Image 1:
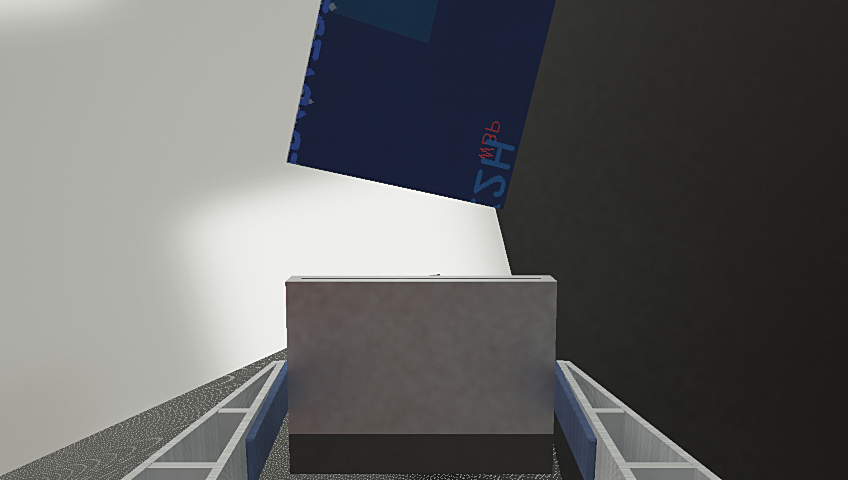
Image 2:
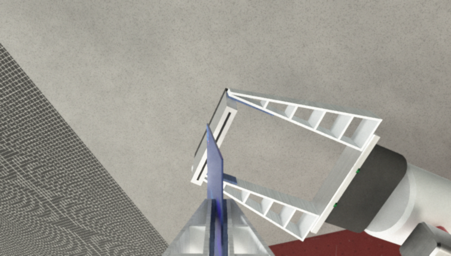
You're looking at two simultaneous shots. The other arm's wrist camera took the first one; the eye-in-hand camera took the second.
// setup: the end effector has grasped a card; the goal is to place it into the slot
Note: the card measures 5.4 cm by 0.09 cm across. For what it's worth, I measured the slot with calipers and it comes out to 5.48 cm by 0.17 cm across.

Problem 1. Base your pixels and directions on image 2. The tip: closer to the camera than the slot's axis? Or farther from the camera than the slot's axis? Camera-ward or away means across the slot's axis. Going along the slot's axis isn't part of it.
Farther

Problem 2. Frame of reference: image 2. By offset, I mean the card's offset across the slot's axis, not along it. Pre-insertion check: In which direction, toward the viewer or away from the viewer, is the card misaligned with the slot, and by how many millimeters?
Away from the viewer, 3 mm

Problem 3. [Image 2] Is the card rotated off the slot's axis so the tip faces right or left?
Left

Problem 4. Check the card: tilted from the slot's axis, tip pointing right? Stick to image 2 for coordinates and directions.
No

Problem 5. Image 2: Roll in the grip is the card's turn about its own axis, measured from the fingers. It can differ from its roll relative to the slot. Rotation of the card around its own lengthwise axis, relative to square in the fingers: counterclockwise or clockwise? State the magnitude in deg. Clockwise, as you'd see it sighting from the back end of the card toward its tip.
1° counterclockwise

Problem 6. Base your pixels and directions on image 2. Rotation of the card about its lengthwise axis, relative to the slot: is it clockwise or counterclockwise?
Counterclockwise

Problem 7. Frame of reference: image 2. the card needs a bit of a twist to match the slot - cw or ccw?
cw

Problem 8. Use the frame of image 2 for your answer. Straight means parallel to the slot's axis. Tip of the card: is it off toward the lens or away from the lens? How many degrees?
Away from the lens, 12°

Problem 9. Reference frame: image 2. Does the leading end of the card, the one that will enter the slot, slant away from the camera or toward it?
away

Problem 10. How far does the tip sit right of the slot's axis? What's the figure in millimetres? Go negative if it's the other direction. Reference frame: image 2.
-3

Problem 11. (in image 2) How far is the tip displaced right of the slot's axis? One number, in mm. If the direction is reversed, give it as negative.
-3
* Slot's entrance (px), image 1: (421, 278)
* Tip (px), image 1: (402, 187)
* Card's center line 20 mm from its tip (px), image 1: (422, 100)
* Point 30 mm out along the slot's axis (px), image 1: (421, 146)
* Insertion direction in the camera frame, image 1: [0.00, 0.99, 0.11]
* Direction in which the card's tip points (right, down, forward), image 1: [-0.23, 0.97, 0.11]
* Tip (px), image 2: (207, 166)
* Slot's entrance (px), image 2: (213, 147)
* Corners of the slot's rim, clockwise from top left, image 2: (228, 112), (230, 113), (198, 180), (196, 179)
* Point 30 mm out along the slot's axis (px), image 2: (212, 169)
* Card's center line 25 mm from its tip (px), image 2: (210, 179)
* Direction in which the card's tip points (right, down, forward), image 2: [-0.11, -0.16, 0.98]
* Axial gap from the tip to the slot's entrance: 21 mm
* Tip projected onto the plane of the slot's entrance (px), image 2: (208, 152)
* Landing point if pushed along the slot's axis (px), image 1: (402, 277)
